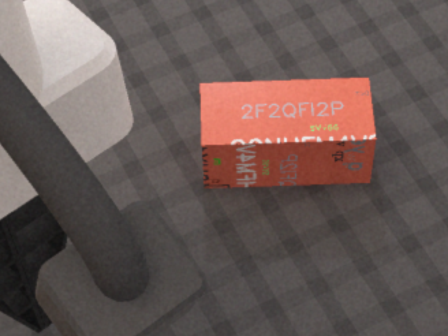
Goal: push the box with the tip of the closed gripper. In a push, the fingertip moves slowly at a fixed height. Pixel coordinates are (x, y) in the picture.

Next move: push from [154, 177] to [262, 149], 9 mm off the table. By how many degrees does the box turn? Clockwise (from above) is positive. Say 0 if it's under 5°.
0
